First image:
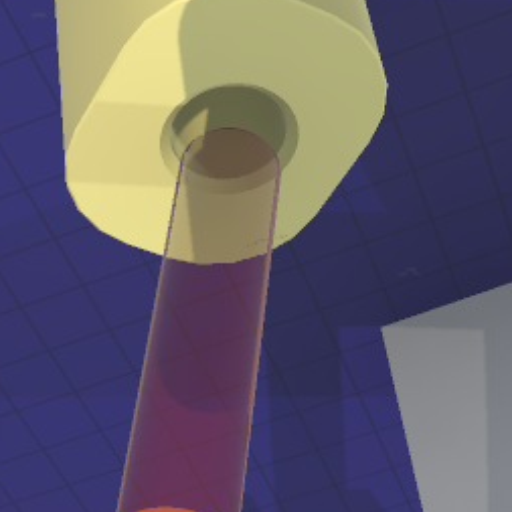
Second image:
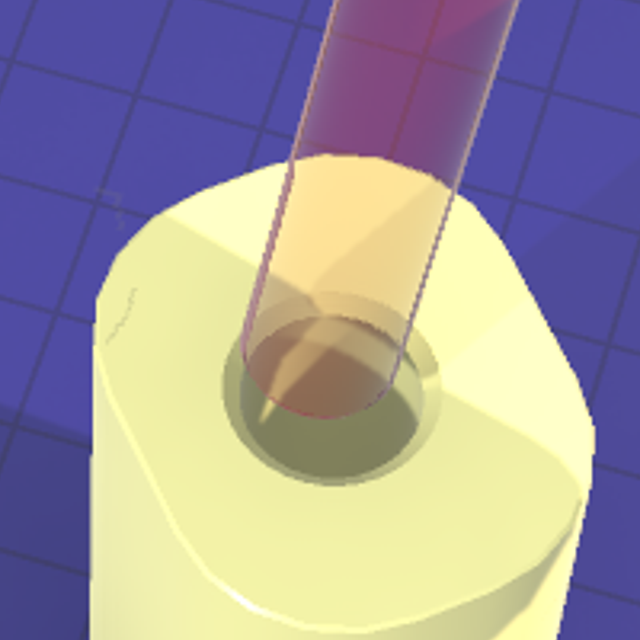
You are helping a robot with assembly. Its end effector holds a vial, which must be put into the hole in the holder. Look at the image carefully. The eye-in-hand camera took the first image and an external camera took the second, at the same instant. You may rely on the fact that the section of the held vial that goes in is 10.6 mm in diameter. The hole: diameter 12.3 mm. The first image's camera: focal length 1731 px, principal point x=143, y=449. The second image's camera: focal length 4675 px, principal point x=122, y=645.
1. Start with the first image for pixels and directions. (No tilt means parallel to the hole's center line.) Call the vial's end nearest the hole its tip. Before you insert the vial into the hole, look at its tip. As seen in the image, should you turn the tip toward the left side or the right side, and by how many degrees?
The left side, 11.0 degrees

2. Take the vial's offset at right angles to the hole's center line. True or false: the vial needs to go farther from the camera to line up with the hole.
False

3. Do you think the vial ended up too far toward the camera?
No

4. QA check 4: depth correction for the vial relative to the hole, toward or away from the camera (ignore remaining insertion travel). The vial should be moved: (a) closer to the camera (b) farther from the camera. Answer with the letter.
a

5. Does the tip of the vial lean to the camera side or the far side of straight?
It leans to the far side, by 2.7°.

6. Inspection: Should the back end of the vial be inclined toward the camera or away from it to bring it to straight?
The back end should be inclined 2.7° away from the camera.
